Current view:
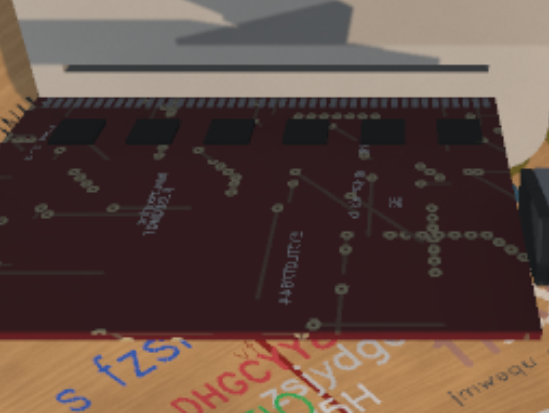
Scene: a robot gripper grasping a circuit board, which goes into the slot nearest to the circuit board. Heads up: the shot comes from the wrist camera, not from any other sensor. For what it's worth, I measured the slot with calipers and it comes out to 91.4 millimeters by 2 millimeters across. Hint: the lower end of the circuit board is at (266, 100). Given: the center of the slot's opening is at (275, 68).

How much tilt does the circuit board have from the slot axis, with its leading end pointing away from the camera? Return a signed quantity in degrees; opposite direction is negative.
0

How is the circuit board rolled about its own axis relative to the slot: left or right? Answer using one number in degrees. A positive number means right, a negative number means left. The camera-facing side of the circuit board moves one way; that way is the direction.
0

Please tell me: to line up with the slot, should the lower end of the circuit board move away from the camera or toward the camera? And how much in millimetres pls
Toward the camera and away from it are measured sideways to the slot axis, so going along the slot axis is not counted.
0 mm

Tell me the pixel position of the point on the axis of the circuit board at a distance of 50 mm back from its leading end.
(213, 276)

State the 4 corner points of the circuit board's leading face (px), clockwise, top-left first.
(49, 96), (483, 96), (483, 103), (51, 103)

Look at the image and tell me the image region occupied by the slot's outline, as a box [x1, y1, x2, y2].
[70, 64, 480, 72]

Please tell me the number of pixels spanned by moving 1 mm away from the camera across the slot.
4.1

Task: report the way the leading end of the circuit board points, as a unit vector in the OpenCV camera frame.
[0.00, -0.51, 0.86]

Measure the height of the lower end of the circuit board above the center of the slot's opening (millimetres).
13 mm

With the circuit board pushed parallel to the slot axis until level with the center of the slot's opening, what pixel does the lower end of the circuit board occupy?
(276, 68)

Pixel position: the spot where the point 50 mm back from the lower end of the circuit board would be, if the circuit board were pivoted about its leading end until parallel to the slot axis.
(213, 277)
